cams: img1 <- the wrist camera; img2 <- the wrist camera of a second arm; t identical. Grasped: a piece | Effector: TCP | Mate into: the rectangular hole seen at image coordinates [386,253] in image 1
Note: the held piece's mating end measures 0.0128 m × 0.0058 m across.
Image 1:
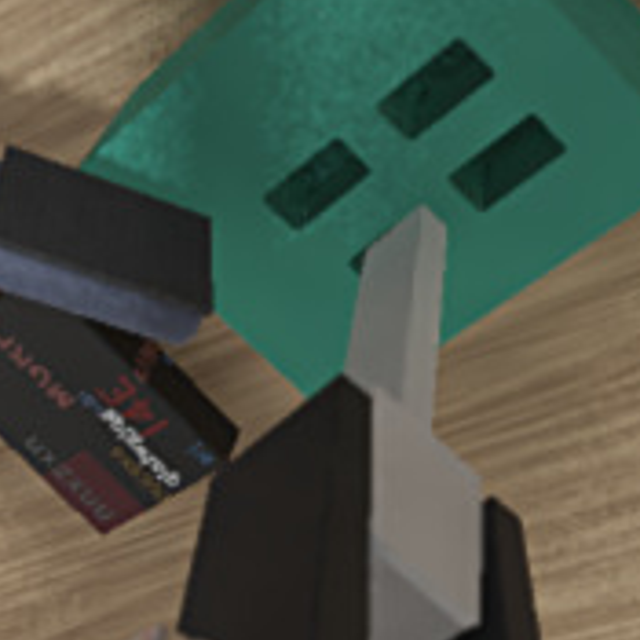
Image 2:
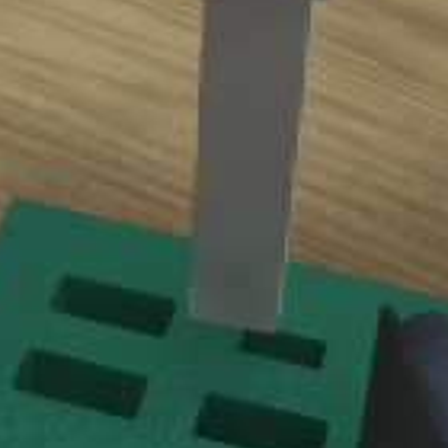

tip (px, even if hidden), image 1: (406, 237)
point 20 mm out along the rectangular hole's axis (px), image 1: (367, 322)
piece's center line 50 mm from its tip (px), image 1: (380, 435)
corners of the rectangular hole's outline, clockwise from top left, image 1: (345, 262), (402, 219), (427, 244), (371, 286)
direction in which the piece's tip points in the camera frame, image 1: [0.13, -0.43, 0.89]
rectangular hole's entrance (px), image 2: (283, 346)
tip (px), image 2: (234, 316)
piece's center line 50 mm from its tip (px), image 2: (259, 3)
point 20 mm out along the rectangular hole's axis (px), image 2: (305, 245)
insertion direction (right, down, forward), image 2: [-0.04, 0.71, 0.70]
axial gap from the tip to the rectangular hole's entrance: 5.8 mm
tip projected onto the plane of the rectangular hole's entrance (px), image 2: (229, 344)
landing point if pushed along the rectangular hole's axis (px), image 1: (410, 219)
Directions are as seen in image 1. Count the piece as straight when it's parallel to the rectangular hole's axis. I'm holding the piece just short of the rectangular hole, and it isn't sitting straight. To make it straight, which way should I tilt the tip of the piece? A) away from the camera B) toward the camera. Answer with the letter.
B
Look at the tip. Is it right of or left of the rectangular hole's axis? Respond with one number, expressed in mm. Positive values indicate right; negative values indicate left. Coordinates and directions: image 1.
2.5
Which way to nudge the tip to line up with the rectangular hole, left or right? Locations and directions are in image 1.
left
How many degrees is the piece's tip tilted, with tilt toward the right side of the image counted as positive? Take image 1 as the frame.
-3°
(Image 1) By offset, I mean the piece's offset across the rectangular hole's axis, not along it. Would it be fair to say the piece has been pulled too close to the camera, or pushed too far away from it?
pulled
